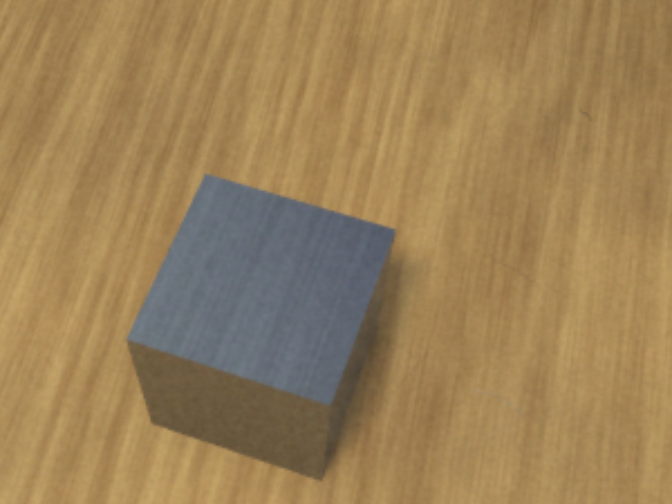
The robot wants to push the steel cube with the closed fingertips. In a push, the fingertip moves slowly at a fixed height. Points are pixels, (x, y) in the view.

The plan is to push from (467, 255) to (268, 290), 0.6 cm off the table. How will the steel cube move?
It slides, and turns counterclockwise by about 10° (seen from above).
